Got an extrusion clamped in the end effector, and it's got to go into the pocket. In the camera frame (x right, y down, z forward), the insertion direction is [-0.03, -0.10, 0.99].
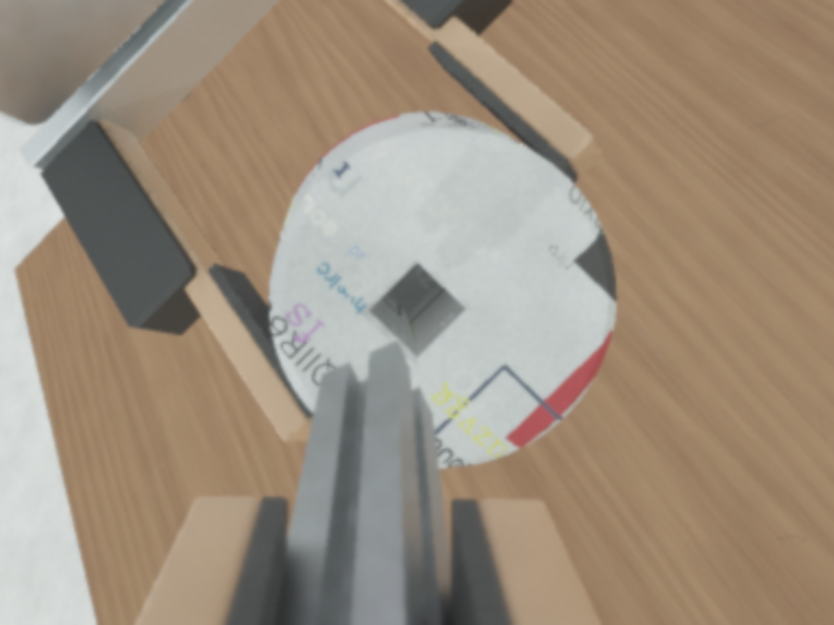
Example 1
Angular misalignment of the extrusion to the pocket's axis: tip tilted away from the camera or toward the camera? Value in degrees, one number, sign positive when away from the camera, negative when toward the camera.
2

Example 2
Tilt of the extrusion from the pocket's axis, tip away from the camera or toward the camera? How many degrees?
Away, 2°

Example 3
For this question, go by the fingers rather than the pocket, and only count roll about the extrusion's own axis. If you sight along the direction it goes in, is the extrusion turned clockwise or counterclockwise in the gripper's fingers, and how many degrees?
Counterclockwise, 26 degrees

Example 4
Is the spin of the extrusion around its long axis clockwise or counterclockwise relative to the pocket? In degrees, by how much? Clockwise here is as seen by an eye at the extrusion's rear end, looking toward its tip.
Clockwise, 20°

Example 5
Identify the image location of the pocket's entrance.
[418, 312]

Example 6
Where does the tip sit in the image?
[377, 393]

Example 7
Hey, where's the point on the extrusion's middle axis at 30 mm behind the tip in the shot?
[372, 546]

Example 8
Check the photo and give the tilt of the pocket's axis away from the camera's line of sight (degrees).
20°

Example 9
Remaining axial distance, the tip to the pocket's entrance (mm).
22.5 mm

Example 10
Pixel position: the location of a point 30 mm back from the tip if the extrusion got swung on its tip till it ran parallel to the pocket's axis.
[394, 554]
